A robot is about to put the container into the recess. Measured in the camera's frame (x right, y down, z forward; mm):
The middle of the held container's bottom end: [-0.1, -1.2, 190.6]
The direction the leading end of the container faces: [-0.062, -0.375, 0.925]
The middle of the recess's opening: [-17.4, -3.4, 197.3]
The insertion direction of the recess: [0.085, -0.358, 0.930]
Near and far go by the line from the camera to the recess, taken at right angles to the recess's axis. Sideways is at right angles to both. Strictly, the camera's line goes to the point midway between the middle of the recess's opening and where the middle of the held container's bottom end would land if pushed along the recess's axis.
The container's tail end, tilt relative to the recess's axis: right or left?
Right
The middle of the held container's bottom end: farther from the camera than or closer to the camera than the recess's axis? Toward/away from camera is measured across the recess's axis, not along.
Closer
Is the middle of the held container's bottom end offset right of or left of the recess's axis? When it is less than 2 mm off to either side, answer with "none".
Right
